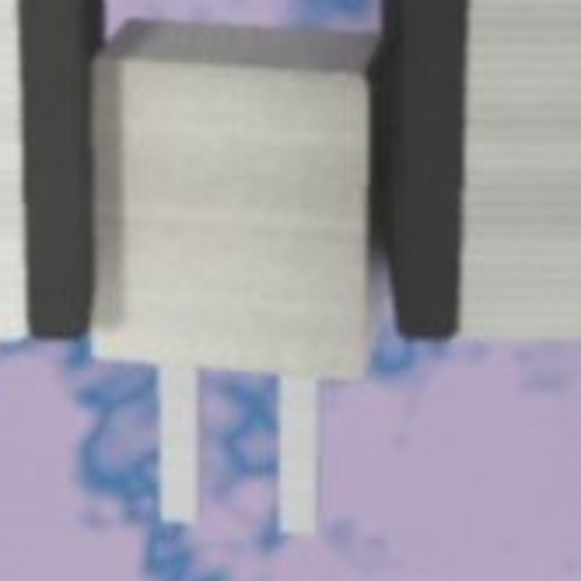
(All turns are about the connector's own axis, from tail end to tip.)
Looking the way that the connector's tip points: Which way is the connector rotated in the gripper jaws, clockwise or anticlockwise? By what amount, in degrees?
11° clockwise
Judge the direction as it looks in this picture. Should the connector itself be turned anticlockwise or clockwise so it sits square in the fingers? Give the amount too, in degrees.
11° anticlockwise
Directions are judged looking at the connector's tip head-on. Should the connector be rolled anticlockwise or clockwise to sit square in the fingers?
Clockwise
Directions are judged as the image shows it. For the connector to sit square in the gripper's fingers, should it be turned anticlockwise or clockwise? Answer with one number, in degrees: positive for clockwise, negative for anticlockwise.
-11
